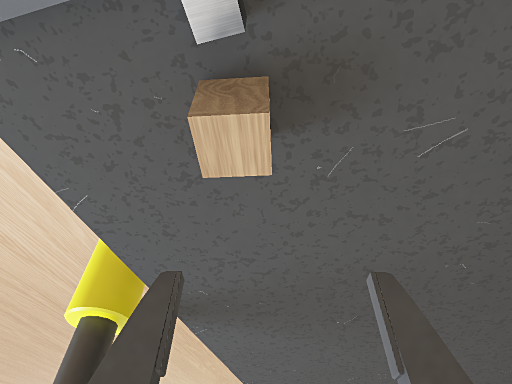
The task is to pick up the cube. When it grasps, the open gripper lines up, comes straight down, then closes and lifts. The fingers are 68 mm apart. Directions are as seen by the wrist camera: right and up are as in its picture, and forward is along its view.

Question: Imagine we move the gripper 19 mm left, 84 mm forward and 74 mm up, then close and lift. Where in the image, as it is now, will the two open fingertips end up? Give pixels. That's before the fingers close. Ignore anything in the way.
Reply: (184, 124) and (289, 123)

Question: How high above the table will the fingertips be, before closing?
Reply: 19 mm

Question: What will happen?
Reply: It's held firmly, and lifts cleanly.
